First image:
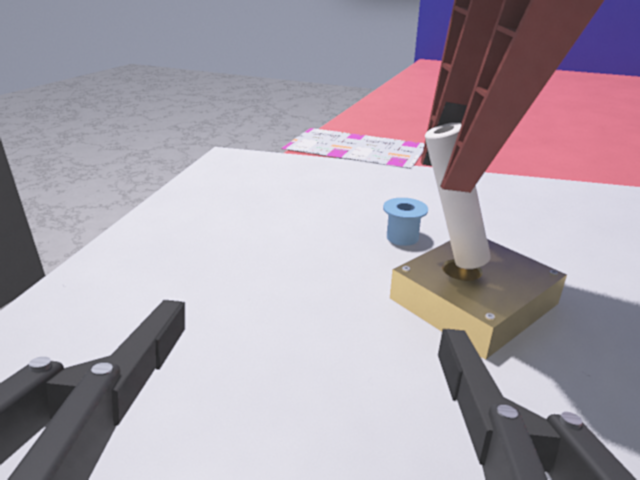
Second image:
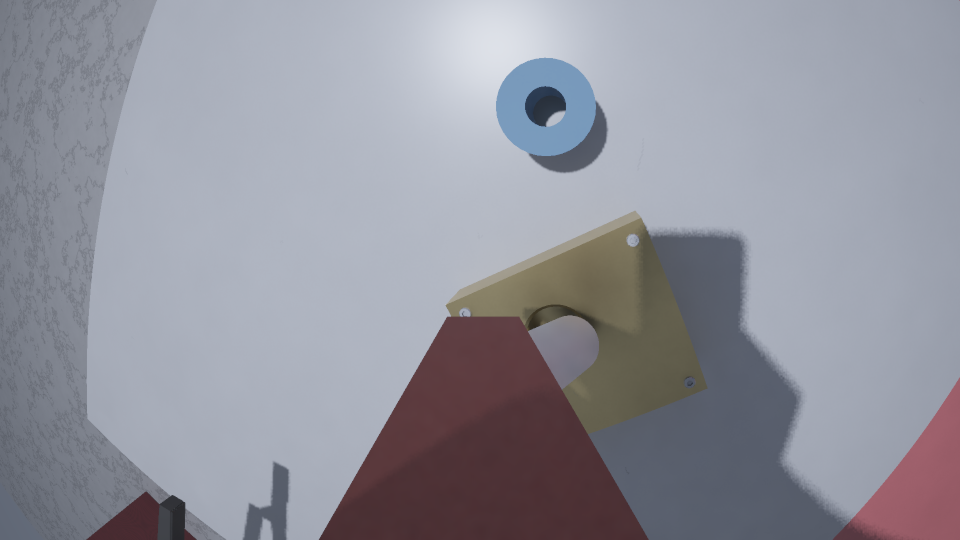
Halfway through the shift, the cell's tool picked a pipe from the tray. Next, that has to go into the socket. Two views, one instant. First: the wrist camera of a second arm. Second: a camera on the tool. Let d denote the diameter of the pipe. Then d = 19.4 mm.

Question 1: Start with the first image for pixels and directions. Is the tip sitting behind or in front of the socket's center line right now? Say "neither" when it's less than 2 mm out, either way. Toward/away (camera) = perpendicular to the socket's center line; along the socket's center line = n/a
Behind
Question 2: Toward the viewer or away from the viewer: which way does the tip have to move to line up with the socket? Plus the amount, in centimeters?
Toward, 0.3 cm
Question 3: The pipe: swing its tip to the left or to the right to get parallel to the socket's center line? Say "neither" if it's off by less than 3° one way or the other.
Left
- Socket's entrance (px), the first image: (462, 269)
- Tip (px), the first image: (472, 259)
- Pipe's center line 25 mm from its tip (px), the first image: (464, 220)
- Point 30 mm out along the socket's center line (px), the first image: (470, 223)
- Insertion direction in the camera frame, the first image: [-0.01, 0.87, 0.50]
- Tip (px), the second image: (571, 344)
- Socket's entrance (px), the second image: (555, 336)
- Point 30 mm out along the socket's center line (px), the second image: (548, 372)
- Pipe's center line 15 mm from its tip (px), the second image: (554, 354)
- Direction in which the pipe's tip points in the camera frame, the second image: [0.49, -0.06, 0.87]
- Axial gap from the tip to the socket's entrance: 0.6 cm
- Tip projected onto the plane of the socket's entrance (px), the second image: (571, 337)
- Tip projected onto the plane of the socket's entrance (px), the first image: (471, 268)
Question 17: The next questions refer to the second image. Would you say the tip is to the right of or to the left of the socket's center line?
Right
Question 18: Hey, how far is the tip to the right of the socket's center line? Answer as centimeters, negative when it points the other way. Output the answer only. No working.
0.5
